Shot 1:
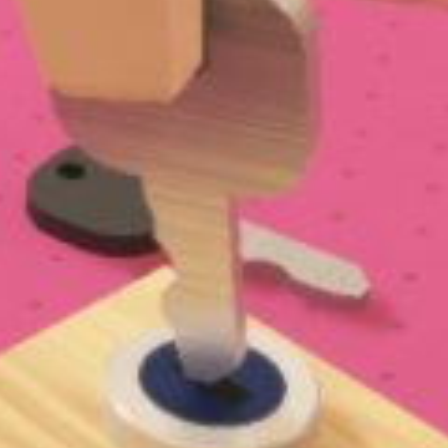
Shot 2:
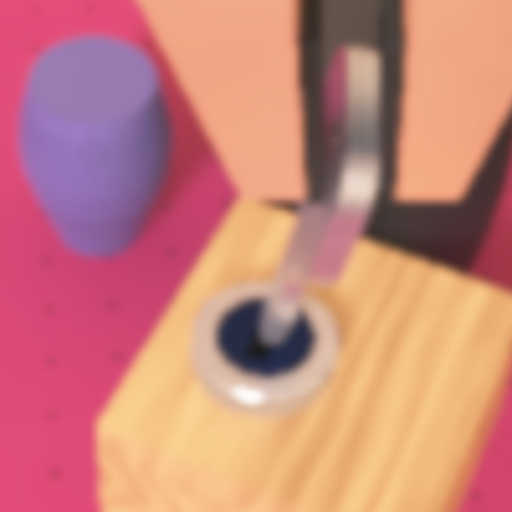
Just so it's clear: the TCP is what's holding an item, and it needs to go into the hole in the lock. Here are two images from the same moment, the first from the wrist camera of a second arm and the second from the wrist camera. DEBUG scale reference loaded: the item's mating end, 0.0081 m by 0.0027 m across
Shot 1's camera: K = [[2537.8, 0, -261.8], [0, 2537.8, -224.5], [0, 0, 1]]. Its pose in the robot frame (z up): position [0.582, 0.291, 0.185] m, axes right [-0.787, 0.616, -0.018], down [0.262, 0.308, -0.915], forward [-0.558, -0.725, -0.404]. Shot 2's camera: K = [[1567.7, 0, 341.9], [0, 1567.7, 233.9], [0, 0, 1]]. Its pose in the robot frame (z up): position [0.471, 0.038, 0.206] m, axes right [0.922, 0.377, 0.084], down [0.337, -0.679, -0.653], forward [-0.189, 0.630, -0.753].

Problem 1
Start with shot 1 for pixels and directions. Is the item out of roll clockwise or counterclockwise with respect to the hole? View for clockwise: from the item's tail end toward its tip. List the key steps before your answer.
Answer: Across its tip, its midline runs from (191, 367) to (215, 373)
Matched to the hole, that would run from (194, 364) to (213, 376)
So it's rolled about 23° counterclockwise
Final answer: counterclockwise
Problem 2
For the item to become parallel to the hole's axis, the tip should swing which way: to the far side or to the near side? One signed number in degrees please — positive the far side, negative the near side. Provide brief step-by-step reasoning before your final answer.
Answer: If it were straight, the item would be seen about 53° from end-on
It's seen about 45° from end-on
Its tail end leans 53 - 45 = 8° to the near side, so its tip points to the far side
Final answer: -8
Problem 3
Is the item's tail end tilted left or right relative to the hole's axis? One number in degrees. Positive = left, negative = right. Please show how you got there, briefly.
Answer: Tip at (203, 370)
30 mm back along its center line: (184, 125)
If it were straight, that would be at (222, 99)
The difference has a component of 35.1 px left
At about 11.3 px/mm, that's 35.1 / 11.3 = 3.1 mm
Its tail end leans asin(3.1 / 30) = 6° that way, so its tip points right
Final answer: 6
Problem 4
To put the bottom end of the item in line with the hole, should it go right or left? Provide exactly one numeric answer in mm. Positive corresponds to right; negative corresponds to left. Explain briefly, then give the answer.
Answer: Tip at (203, 370), hole at (212, 380)
Gap along the axis ≈ 1.4 mm
Pushed straight in, it lands at (202, 382)
Its miss has a component of 9.0 px left
Scale that way ≈ 10.66 px/mm
Offset = 9.0 / 10.66 = 0.8 mm
Final answer: 0.8
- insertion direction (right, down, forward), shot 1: [0.02, 0.91, 0.40]
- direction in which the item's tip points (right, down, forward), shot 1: [0.15, 0.85, 0.51]
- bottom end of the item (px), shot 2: (270, 334)
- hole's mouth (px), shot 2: (265, 336)
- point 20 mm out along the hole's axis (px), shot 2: (273, 242)
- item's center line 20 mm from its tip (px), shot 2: (304, 249)
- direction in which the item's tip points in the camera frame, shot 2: [-0.25, 0.59, 0.77]
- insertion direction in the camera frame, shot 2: [-0.08, 0.65, 0.75]
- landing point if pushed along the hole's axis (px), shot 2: (270, 340)
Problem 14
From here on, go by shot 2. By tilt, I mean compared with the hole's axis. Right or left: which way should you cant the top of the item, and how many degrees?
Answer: Left, 10 degrees
